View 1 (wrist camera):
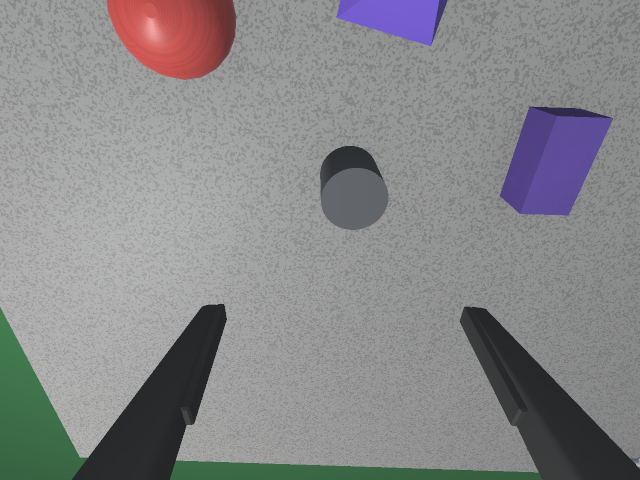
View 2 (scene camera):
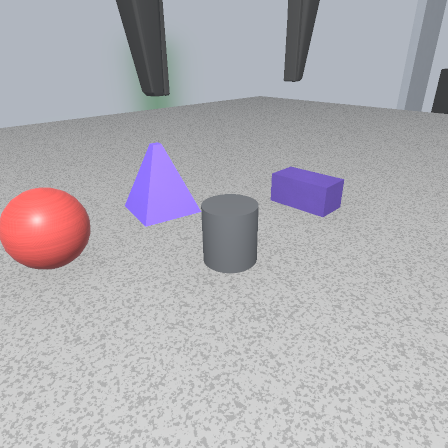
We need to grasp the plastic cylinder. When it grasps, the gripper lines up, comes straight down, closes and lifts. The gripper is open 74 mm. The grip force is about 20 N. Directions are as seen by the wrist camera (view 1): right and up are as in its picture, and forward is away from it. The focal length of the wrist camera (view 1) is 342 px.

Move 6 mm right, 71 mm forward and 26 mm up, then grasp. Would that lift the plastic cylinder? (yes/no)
no

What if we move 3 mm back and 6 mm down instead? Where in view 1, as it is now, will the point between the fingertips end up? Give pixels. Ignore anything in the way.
(345, 333)

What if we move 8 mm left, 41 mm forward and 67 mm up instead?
(318, 137)

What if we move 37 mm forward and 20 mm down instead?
(338, 340)

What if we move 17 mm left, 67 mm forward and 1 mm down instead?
(302, 286)

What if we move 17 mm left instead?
(290, 312)

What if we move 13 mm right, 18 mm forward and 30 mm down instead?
(377, 384)

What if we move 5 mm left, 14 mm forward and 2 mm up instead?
(327, 297)

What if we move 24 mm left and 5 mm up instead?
(268, 296)
